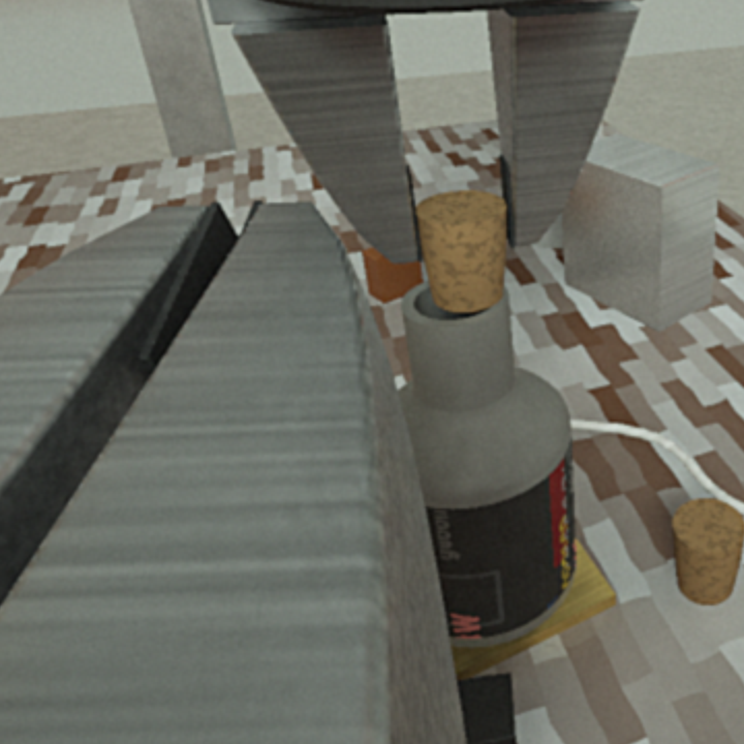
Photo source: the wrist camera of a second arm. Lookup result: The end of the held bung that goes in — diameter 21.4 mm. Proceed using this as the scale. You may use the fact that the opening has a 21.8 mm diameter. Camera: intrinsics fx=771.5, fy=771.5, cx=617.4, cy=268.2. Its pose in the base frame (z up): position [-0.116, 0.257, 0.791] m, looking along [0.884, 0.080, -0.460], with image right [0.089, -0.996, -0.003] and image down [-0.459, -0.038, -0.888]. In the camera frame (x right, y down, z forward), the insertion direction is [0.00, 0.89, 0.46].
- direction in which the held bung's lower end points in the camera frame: [-0.02, 0.89, 0.46]
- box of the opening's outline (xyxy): [413, 279, 497, 320]
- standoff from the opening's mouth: 0.3 mm
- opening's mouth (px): (455, 299)
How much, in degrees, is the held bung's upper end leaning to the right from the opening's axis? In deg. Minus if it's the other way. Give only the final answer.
1
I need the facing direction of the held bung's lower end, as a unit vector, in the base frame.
[-0.01, 0.02, -1.00]
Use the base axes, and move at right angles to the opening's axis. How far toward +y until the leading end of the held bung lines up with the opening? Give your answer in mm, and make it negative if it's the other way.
2.9
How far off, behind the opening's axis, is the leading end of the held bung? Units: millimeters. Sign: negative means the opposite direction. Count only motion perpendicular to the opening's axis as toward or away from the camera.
0.9
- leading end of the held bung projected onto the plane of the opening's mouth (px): (468, 295)
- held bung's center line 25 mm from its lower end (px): (461, 207)
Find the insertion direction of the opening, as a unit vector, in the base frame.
[0.00, 0.00, -1.00]
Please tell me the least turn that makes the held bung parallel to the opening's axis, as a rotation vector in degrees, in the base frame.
[-1, 0, 0]
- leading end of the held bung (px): (468, 294)
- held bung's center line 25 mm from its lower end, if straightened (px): (459, 207)
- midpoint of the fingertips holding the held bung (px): (465, 248)
